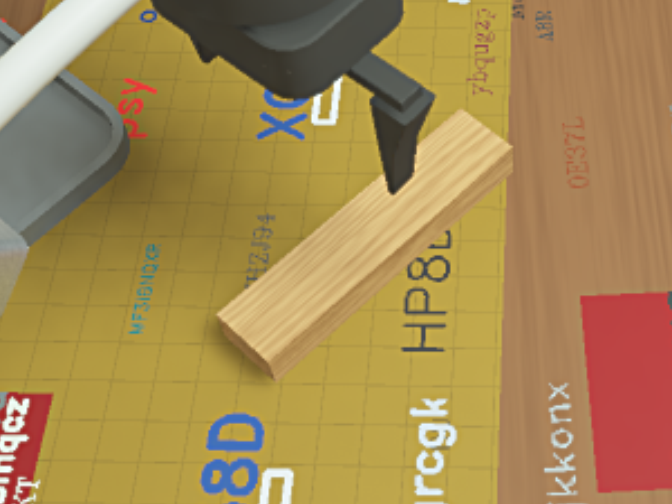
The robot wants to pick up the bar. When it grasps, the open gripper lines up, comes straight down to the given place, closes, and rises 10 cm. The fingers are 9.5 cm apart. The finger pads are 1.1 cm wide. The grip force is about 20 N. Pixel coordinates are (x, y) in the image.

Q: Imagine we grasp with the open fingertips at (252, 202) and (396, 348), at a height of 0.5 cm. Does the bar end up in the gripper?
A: Yes
